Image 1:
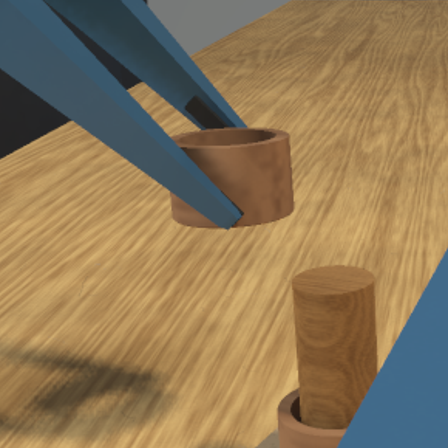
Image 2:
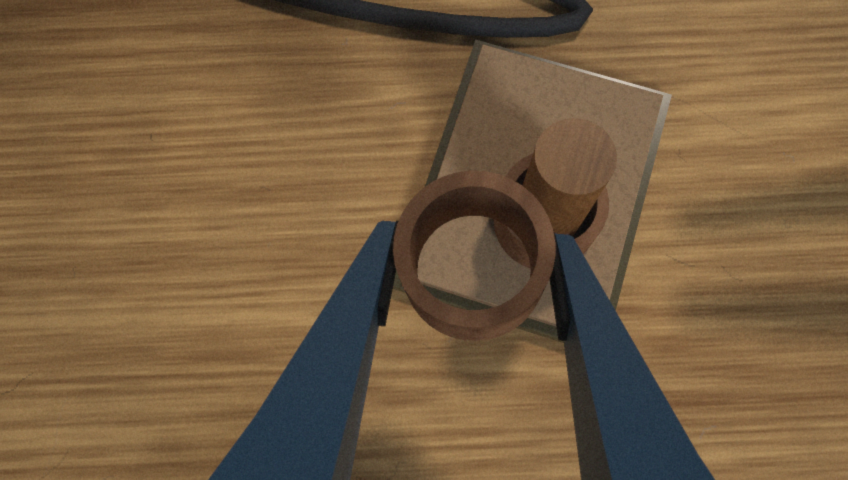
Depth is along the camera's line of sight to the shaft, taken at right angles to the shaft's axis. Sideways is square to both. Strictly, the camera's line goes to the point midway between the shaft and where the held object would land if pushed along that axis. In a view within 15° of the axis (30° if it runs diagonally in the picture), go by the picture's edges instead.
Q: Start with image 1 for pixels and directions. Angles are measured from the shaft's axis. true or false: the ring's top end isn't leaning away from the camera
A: false
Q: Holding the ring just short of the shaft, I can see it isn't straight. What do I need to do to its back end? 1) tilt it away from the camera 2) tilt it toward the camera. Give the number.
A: 2
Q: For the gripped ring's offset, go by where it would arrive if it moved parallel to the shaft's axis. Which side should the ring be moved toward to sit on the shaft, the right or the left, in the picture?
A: right
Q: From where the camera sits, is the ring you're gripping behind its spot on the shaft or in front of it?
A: Behind
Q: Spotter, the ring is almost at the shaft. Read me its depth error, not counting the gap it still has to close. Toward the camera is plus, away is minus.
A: -30 mm
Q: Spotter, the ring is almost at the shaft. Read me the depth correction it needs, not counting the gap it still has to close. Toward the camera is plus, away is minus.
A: +30 mm
